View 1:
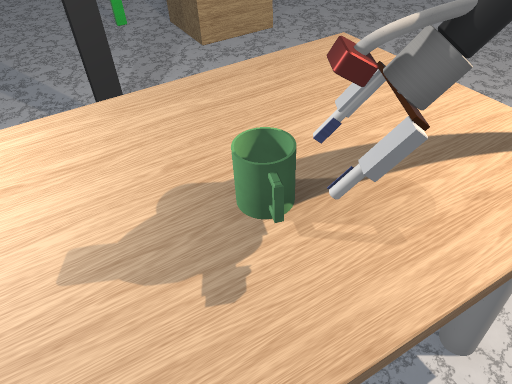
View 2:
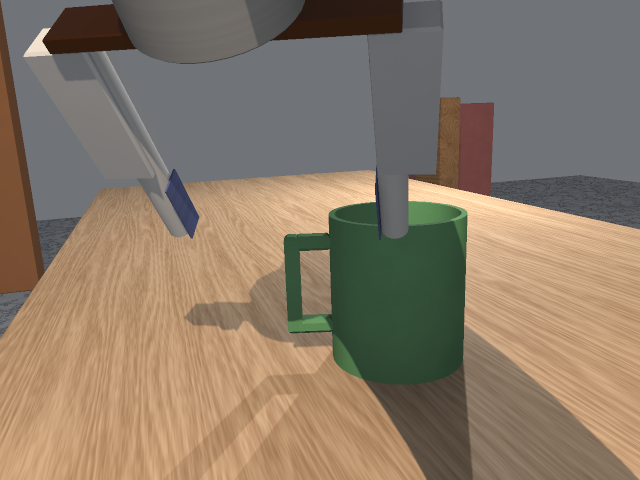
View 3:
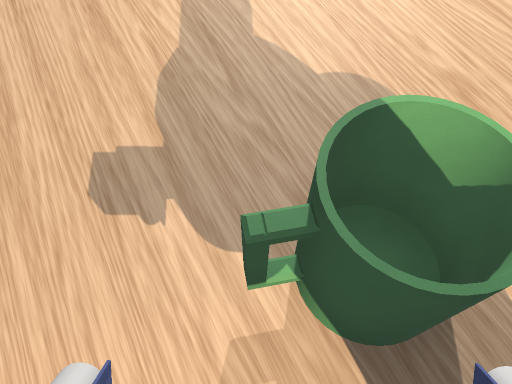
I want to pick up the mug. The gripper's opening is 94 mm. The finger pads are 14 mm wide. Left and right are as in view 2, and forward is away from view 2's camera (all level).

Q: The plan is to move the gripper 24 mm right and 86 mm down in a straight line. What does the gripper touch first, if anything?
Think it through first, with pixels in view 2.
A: Path of the gripper's tip: (285, 228) to (337, 384)
Height above the table: 97 mm to 10 mm
Nothing is in the way.
Answer: Nothing
